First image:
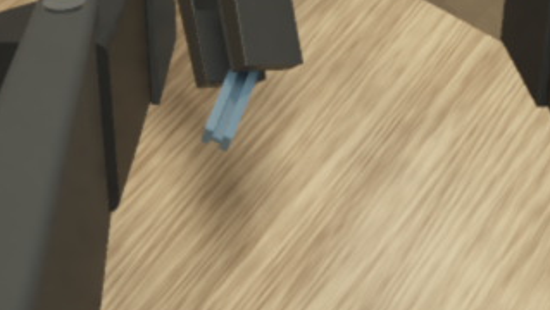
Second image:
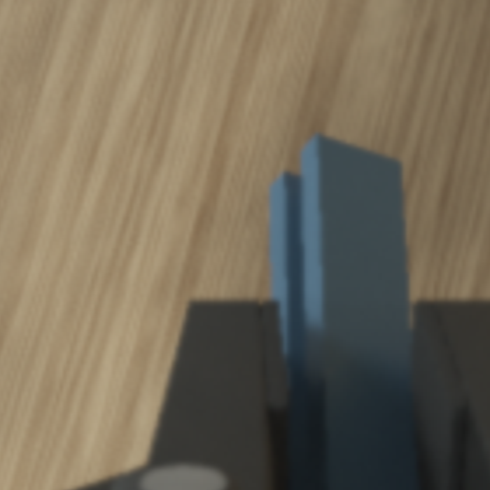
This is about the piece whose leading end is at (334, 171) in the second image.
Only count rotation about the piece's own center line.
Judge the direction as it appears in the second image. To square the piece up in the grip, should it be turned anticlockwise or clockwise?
anticlockwise

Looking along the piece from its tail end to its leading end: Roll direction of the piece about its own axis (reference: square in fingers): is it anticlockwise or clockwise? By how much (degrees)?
27° clockwise
